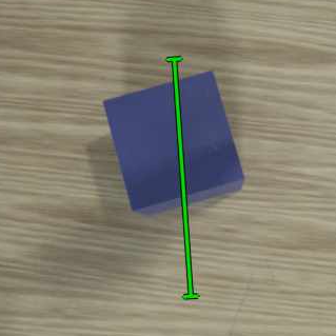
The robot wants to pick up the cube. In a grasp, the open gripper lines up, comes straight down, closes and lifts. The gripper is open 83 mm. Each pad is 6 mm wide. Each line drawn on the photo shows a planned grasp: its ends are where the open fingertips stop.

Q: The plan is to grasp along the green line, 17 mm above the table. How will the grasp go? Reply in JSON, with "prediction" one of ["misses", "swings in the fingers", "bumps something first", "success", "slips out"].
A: {"prediction": "success"}
